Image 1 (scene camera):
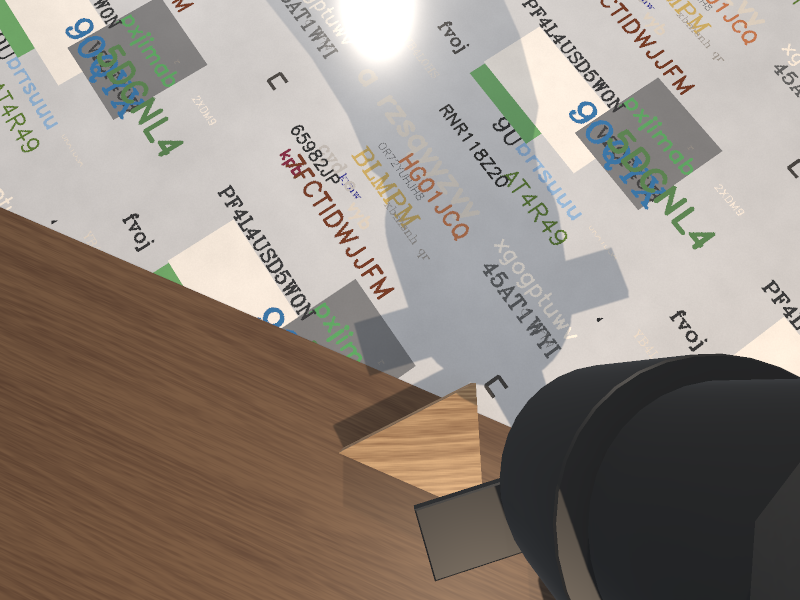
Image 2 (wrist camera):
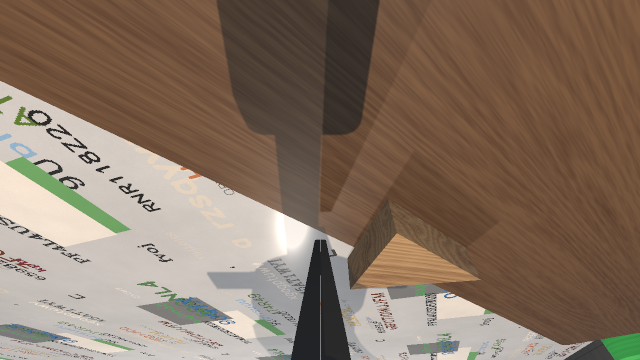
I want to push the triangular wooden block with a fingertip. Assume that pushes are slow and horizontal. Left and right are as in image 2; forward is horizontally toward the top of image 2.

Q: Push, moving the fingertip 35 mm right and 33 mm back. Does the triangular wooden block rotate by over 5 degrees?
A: Yes.

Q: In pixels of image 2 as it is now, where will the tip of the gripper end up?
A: (377, 273)

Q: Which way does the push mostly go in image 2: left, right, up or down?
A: right

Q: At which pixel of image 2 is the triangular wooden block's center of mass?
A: (404, 253)

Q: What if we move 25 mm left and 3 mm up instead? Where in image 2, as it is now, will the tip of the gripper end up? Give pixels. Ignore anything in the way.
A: (272, 249)

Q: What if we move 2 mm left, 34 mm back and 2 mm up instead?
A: (317, 276)

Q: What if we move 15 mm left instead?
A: (291, 244)
